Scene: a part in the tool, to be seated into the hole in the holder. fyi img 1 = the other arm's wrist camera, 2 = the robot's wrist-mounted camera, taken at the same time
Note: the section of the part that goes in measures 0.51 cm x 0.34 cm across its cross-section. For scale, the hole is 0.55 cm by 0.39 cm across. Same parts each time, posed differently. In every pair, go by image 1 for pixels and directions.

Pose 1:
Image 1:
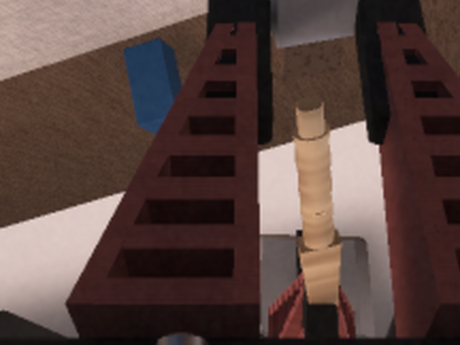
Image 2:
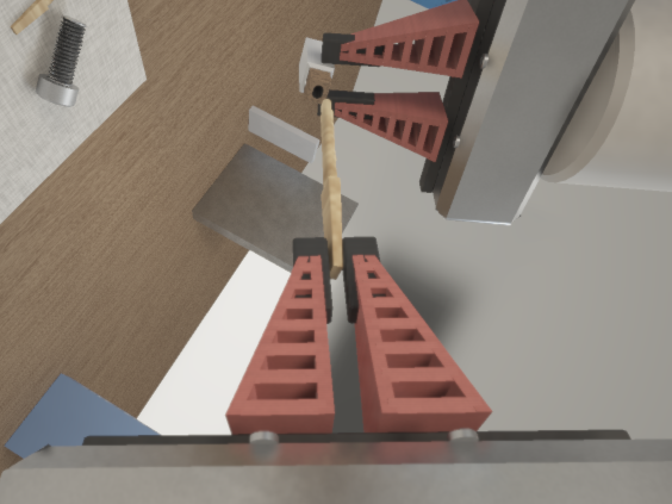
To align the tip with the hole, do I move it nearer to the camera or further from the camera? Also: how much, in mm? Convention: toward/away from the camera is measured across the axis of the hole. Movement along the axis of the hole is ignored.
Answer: 2.8 mm further
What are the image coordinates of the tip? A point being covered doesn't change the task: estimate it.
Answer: [309, 103]

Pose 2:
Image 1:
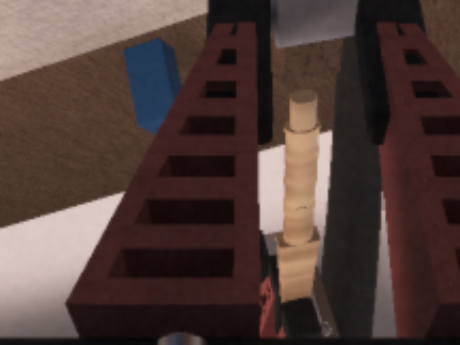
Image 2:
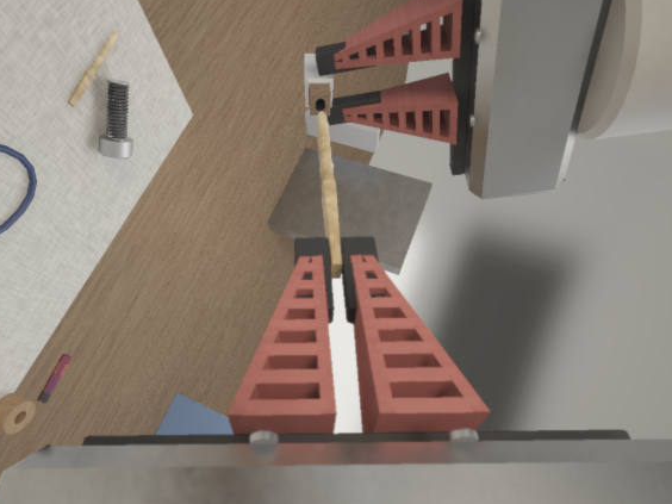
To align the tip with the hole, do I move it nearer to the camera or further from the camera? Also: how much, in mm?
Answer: 0.0 mm
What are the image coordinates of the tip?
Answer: [303, 96]
